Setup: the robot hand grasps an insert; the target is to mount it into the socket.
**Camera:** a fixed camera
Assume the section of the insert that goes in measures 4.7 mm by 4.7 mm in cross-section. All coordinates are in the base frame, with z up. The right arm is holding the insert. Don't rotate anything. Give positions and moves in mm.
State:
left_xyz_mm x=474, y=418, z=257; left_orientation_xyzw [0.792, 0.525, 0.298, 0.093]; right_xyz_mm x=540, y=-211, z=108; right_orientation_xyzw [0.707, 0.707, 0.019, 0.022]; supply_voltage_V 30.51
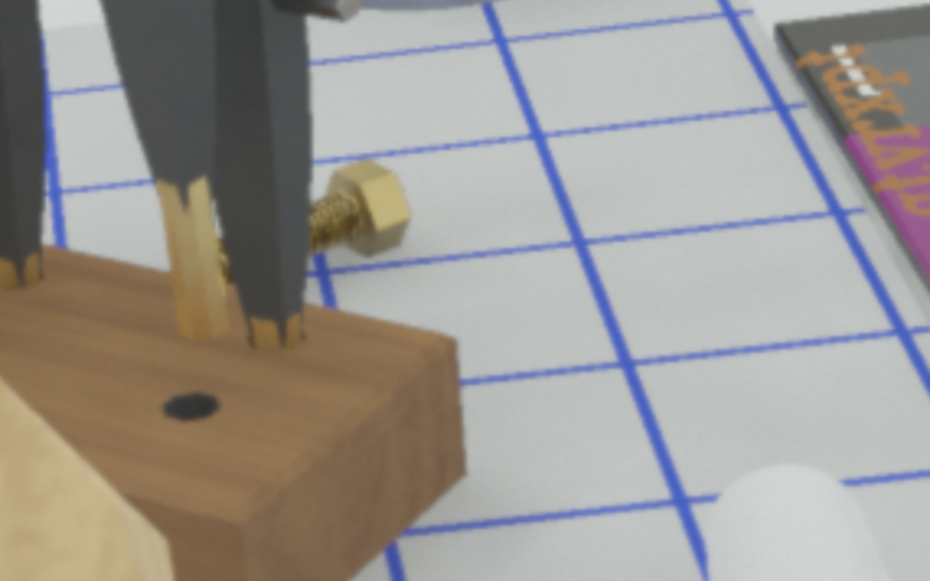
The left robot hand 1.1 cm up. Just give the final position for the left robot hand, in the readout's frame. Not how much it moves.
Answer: x=474, y=418, z=268
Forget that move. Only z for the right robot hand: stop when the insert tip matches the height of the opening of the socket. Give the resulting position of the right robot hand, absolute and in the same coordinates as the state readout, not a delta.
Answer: x=540, y=-211, z=101
